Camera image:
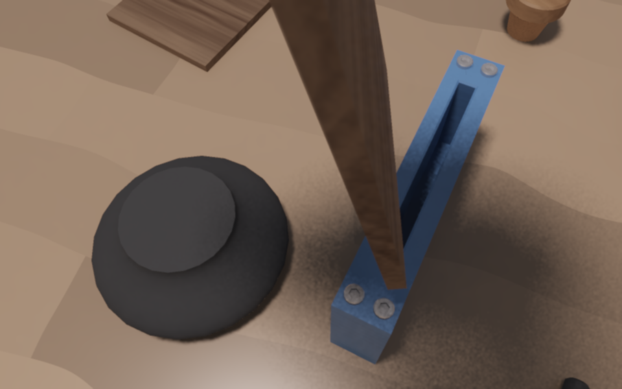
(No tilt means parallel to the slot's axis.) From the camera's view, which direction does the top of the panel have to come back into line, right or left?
Right
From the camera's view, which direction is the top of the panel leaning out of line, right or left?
Left
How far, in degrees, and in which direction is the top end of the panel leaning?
12° to the left
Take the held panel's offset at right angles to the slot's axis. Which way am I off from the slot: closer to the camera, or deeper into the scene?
Closer to the camera.
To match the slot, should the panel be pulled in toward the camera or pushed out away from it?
Pushed out
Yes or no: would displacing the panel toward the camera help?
No
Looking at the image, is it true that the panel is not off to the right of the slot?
Yes
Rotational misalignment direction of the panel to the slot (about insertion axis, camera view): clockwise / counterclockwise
counterclockwise
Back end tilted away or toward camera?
toward
